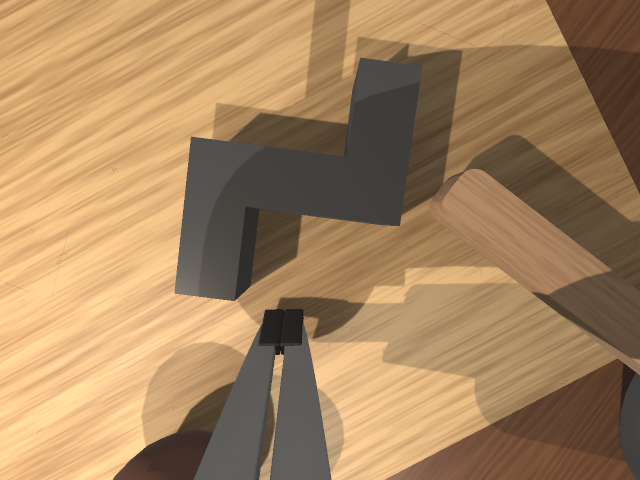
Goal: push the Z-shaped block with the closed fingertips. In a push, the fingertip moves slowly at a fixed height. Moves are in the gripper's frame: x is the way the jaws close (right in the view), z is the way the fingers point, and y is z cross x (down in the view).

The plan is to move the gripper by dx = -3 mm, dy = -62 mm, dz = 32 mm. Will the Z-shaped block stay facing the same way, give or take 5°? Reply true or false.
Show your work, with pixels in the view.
The push goes from (284, 314) to (275, 165).
In the view, it goes mostly up.
The center of mass is at (298, 186).
The push's line passes left of the center of mass.
Pushing up, left of the center of mass, turns it clockwise.
Answer: false
